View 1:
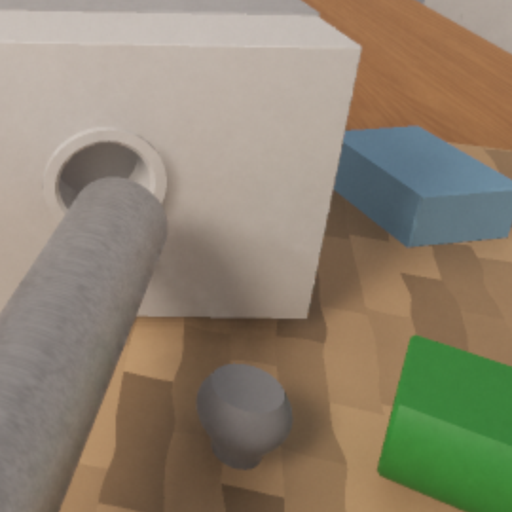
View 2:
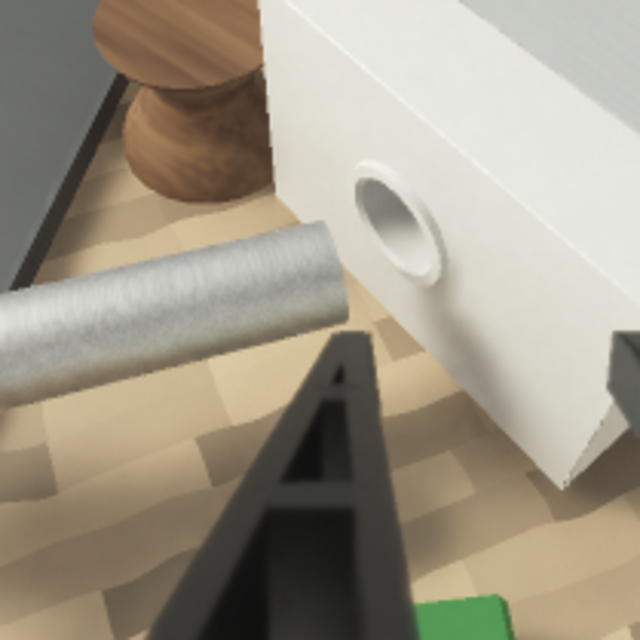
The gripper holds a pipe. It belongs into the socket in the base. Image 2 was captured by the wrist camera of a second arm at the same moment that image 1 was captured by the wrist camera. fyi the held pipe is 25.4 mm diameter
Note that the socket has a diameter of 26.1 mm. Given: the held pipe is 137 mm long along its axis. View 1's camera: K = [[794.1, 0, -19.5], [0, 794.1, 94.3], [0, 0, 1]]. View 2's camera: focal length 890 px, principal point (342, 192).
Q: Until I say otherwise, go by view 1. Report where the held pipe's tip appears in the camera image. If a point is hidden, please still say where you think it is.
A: (119, 221)
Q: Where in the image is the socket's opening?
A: (105, 186)
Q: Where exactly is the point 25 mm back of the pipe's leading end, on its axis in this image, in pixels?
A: (94, 270)
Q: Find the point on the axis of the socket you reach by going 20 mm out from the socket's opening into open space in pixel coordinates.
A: (116, 222)
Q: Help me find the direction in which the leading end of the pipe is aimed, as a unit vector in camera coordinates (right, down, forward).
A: [0.39, -0.32, 0.87]
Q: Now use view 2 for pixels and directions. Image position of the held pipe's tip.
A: (333, 271)
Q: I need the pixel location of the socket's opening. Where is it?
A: (391, 226)
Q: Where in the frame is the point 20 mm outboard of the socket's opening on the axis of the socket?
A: (328, 270)
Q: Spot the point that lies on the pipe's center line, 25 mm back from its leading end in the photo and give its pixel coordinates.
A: (230, 296)
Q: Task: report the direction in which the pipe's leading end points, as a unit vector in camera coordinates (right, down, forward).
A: [0.96, -0.22, 0.19]
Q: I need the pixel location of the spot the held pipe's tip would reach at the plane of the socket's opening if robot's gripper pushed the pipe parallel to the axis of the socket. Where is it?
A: (394, 229)
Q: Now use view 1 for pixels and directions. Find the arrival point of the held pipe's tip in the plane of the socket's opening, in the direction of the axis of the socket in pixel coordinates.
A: (108, 186)
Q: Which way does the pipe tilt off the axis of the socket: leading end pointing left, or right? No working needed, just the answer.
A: Right
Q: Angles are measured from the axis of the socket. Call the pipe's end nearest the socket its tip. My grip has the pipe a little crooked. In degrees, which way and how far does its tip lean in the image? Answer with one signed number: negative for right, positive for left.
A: -21°
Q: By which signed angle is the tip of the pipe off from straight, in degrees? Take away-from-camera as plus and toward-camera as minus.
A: +9°
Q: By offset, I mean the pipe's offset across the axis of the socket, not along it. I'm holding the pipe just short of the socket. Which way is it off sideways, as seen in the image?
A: Right.
